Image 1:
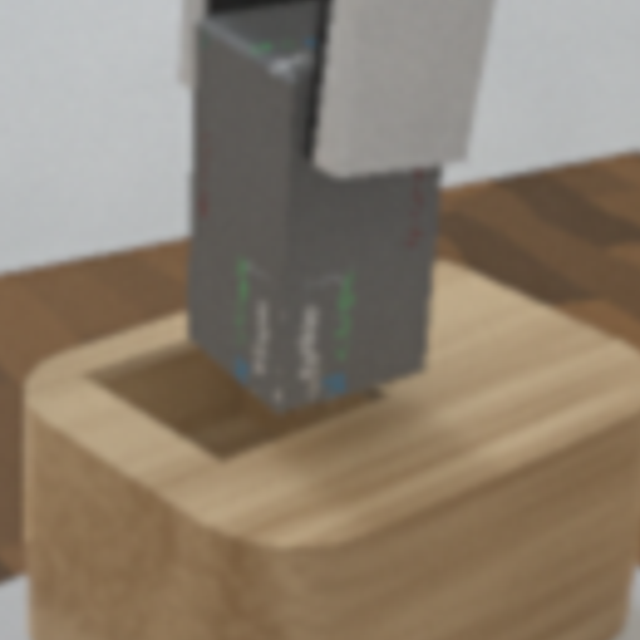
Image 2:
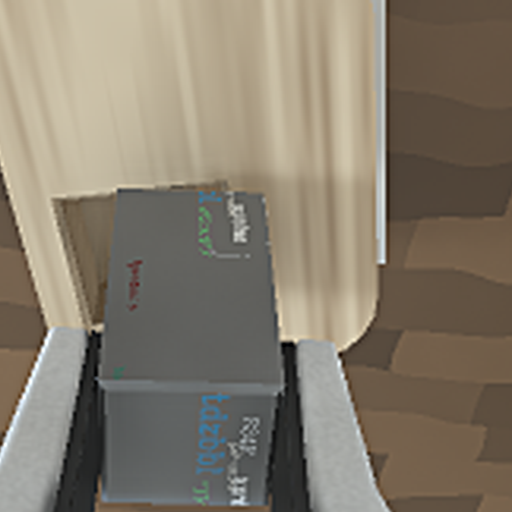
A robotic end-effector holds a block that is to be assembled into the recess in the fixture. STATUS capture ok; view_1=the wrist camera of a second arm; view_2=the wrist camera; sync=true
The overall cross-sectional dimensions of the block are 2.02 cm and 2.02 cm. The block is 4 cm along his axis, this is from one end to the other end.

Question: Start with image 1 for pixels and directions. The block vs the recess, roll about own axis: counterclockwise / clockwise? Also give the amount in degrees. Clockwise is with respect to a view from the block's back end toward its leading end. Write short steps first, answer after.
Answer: Across its leading end, its midline runs from (235, 377) to (370, 342)
Matched to the recess, that would run from (244, 383) to (361, 336)
So it's rolled about 10° clockwise
So: 10° clockwise

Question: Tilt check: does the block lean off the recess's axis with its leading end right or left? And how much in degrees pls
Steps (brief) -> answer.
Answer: Leading end at (304, 359)
20 mm back along its center line: (313, 203)
If it were straight, that would be at (313, 200)
The difference has a component of 0.0 px left
At about 8.9 px/mm, that's 0.0 / 8.9 = 0.0 mm
Its back end leans asin(0.0 / 20) = 0° that way
So: 0°

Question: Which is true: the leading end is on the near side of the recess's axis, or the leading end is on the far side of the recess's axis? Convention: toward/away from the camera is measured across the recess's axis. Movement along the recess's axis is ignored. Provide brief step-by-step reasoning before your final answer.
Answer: Image 1: leading end at (304, 359), recess at (234, 385)
Image 2: leading end at (188, 247), recess at (152, 262)
Let g be the gap along the axis, d the offset away from image 1's camera, and s the offset to the right in image 1
s ≈ 8.0 mm
In image 1 it looks 3.3 mm out along the axis: 0.89 g + 0.46 d - 0.01 s = 3.3
In image 2 it looks 5.0 mm across the axis (right is positive): -0.87 d + 0.49 s = 5.0
Solving: g = 4.4 mm, d = -1.2 mm
So: near side
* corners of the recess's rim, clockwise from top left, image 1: (93, 375), (244, 323), (376, 394), (222, 455)
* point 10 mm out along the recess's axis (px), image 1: (237, 309)
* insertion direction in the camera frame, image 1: [-0.04, 0.91, 0.40]
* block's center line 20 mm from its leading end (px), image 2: (187, 335)
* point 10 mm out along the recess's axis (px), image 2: (148, 302)
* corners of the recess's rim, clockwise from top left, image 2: (59, 204), (220, 187), (237, 316), (91, 329)
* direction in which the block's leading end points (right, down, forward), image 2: [0.01, -0.66, 0.75]
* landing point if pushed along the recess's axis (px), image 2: (188, 230)
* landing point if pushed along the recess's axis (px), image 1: (302, 393)

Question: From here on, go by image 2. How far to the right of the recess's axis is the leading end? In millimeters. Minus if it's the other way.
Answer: 5.1

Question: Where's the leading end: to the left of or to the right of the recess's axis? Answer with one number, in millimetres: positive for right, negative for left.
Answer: 5.1

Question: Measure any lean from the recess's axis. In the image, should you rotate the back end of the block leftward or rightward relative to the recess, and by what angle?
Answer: Leftward, 2°

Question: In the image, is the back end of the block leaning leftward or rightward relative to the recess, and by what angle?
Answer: Rightward, 2°
